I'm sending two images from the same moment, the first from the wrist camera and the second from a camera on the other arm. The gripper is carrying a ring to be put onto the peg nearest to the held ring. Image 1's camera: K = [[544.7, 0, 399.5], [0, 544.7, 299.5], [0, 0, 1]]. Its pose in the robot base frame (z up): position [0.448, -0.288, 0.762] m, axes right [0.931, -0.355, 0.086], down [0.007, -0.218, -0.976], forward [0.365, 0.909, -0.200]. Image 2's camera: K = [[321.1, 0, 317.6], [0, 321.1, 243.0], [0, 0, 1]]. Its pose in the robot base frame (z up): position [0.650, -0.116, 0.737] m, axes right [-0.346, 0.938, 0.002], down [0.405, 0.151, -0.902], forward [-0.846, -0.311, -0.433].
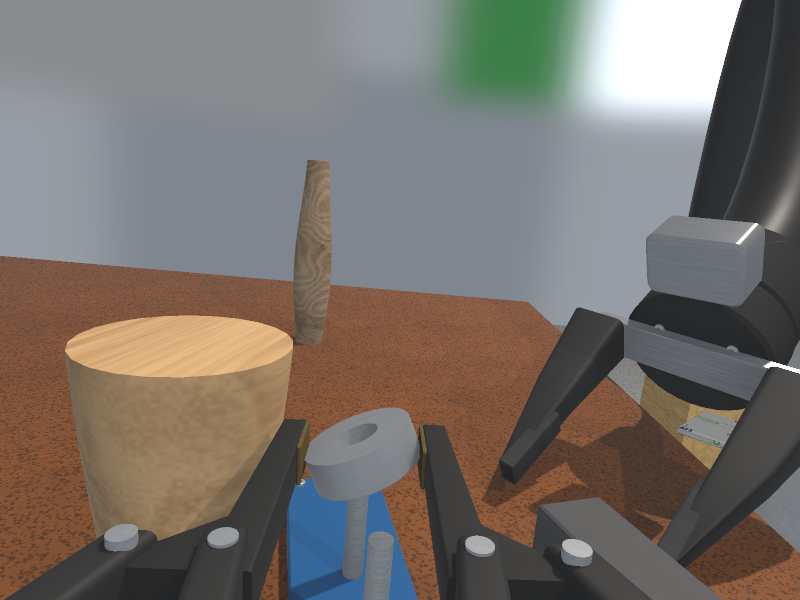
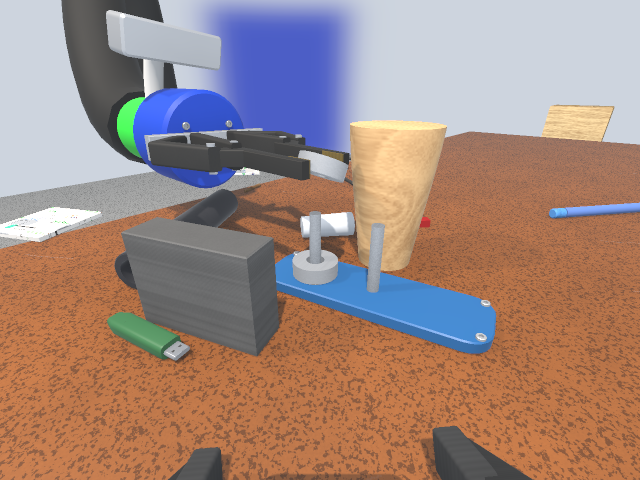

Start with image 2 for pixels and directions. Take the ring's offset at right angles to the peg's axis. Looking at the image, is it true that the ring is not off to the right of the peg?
No
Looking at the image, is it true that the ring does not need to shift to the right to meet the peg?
Yes
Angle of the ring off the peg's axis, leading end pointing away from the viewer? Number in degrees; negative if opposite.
-17
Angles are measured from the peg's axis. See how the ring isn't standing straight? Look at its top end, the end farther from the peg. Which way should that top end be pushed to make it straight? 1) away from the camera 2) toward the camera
2
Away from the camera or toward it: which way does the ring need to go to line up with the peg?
toward
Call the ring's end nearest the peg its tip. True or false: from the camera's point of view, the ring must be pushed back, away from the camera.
False
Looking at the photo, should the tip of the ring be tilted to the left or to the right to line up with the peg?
To the right.
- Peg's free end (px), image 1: (381, 539)
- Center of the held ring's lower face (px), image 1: (369, 467)
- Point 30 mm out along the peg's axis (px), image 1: (391, 429)
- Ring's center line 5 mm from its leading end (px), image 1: (362, 449)
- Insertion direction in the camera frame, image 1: [-0.09, 0.98, 0.20]
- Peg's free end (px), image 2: (315, 213)
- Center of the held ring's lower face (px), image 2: (319, 175)
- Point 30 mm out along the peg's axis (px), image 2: (315, 157)
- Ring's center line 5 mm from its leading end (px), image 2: (321, 166)
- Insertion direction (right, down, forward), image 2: [0.00, 0.90, 0.43]
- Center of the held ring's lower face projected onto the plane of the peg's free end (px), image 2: (319, 210)
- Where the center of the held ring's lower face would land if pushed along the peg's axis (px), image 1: (363, 540)
